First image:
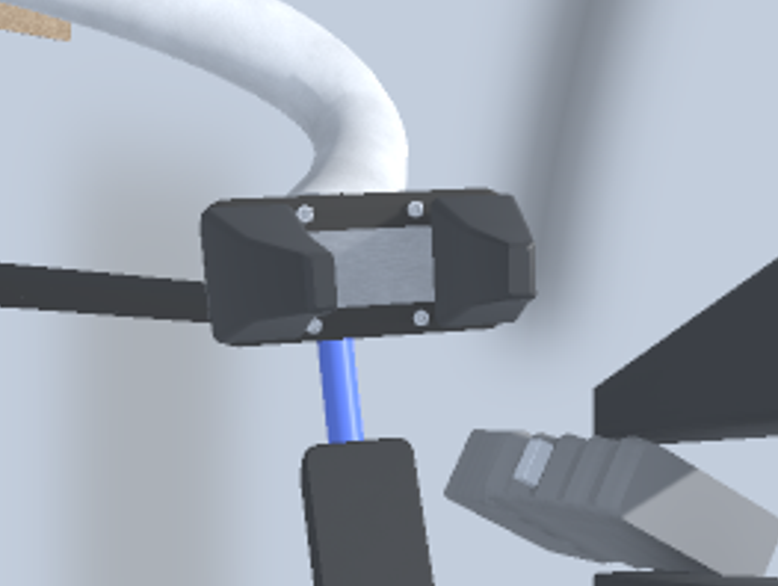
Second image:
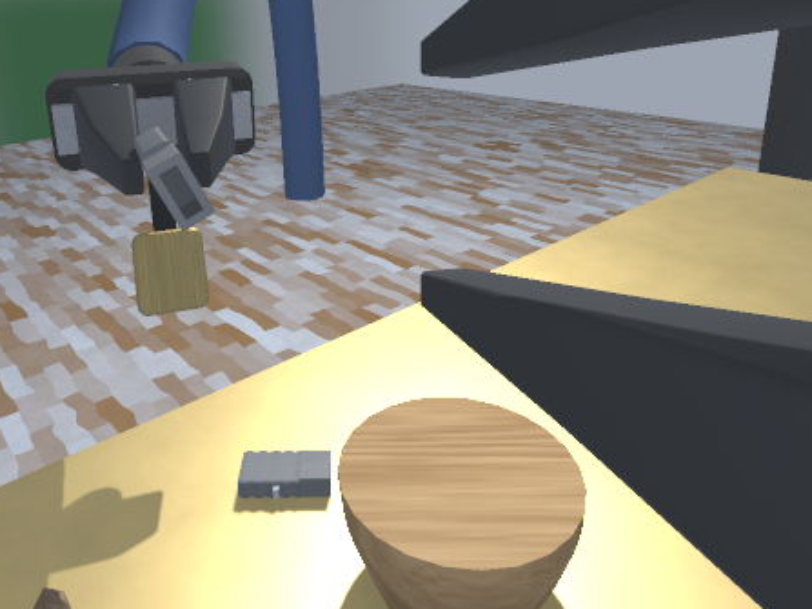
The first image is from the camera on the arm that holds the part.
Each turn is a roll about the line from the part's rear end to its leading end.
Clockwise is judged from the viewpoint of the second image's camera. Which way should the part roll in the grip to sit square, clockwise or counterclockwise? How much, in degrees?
clockwise, 25 degrees
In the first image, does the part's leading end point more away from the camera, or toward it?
away
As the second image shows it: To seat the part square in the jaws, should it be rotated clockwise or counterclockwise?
clockwise
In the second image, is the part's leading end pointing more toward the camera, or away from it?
toward
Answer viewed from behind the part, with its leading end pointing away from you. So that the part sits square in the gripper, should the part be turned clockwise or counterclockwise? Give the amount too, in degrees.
counterclockwise, 25 degrees
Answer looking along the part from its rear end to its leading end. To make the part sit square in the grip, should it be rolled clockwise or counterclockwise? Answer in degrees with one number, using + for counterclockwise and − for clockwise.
+25
